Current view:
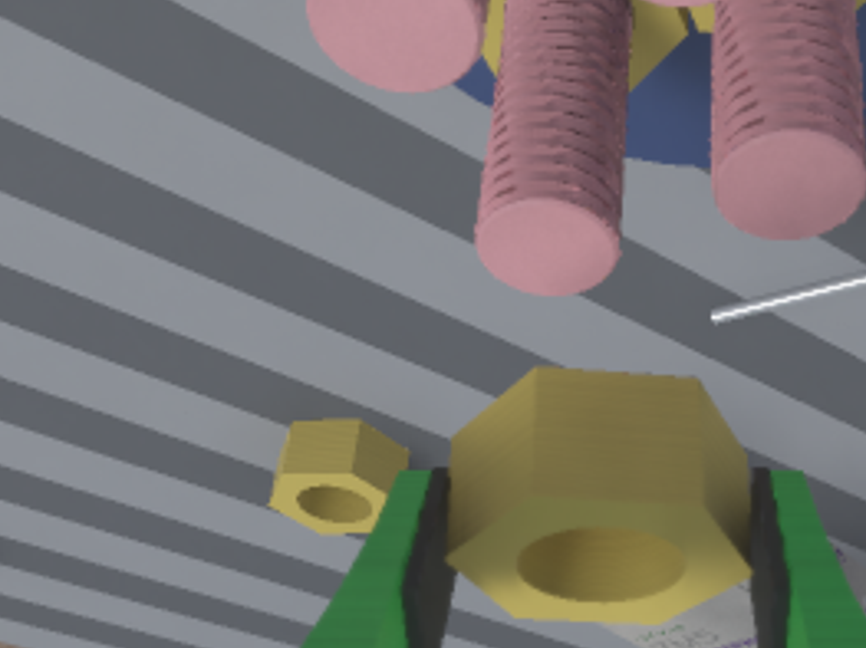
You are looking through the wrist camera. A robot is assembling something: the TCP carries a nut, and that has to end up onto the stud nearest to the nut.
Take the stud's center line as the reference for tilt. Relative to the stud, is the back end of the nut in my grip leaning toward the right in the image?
Yes
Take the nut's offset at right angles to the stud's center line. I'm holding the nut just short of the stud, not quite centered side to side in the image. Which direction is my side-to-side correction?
Leftward.
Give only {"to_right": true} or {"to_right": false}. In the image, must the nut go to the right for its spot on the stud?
{"to_right": false}
